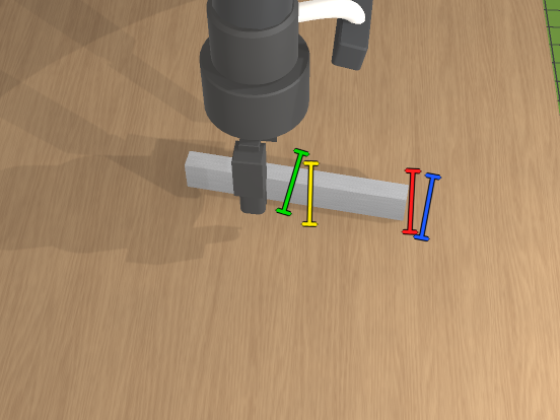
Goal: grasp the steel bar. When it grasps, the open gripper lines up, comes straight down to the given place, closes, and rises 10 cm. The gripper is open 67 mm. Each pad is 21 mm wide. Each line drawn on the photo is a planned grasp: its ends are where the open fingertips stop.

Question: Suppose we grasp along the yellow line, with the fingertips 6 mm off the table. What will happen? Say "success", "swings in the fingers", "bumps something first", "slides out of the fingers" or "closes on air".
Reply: success
